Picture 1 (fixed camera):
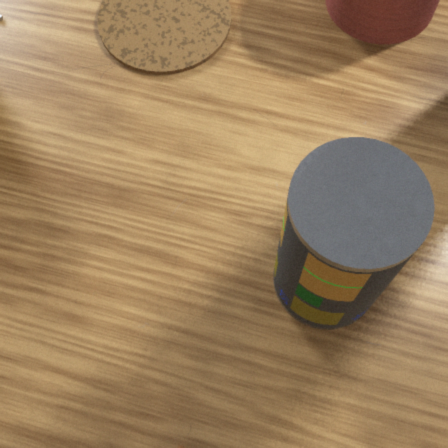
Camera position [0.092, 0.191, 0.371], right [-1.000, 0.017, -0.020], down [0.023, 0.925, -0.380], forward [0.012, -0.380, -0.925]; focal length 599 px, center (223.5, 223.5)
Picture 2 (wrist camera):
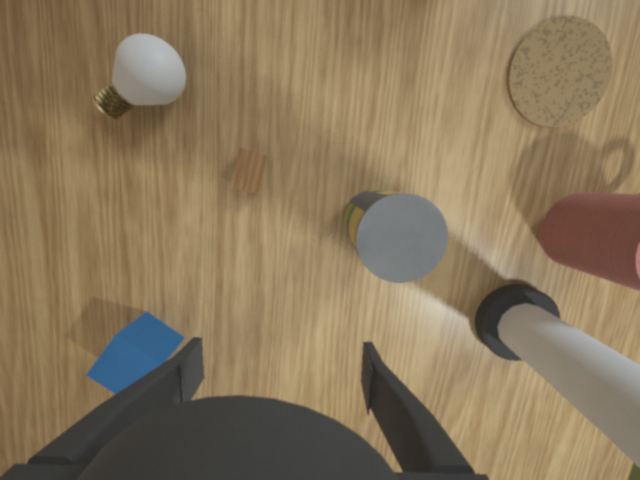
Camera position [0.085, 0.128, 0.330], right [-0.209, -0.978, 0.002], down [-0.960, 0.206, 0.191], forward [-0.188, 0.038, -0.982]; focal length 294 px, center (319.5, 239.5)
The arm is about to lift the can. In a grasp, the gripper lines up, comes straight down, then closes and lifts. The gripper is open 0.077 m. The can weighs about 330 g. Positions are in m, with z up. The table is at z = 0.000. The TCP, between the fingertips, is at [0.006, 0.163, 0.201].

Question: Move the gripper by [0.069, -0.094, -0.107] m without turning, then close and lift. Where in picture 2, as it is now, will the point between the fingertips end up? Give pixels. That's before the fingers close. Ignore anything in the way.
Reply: [394, 179]

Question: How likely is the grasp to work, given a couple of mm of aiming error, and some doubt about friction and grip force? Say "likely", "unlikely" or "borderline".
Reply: unlikely

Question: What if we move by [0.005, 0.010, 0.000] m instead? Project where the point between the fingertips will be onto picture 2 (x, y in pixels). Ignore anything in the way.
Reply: [260, 353]

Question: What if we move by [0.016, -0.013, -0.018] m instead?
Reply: [304, 308]
